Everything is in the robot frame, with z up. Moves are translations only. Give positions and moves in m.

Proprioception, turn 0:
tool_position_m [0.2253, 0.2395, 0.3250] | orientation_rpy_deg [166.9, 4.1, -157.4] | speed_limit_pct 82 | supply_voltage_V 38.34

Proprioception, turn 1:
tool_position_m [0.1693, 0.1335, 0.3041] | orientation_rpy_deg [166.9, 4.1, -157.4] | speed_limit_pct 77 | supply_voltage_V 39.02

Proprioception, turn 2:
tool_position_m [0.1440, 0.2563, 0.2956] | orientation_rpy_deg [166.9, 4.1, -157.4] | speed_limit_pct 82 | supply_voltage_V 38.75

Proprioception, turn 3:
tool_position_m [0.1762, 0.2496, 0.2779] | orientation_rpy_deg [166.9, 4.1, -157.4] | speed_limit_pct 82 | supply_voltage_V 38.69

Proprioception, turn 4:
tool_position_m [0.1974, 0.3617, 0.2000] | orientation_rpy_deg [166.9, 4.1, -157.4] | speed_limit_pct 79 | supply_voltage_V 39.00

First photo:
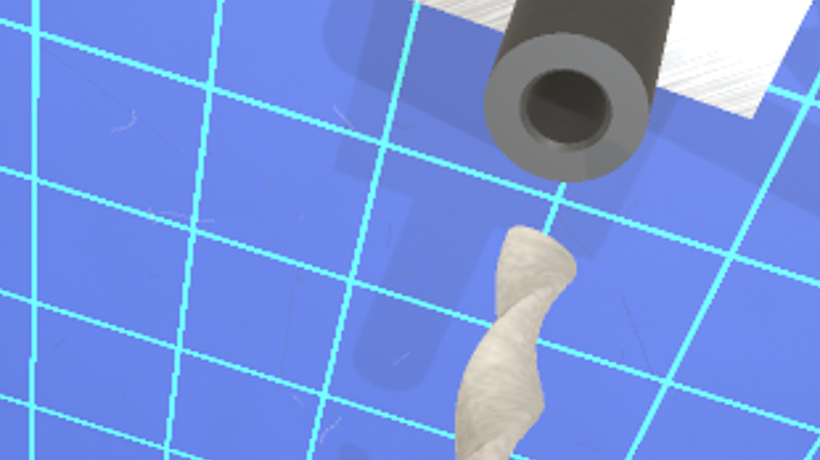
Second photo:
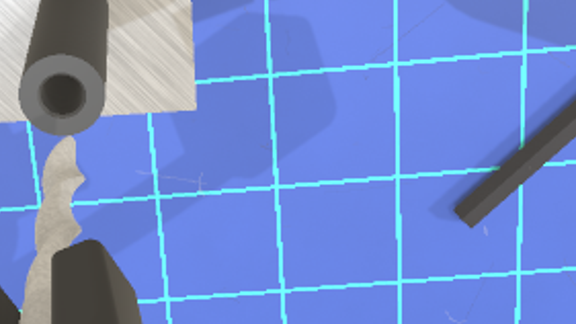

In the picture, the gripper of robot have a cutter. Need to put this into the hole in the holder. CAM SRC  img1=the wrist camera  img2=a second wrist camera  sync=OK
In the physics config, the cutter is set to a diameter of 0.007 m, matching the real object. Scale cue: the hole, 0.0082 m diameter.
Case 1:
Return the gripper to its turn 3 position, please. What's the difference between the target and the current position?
[-0.0212, -0.1121, 0.0779]
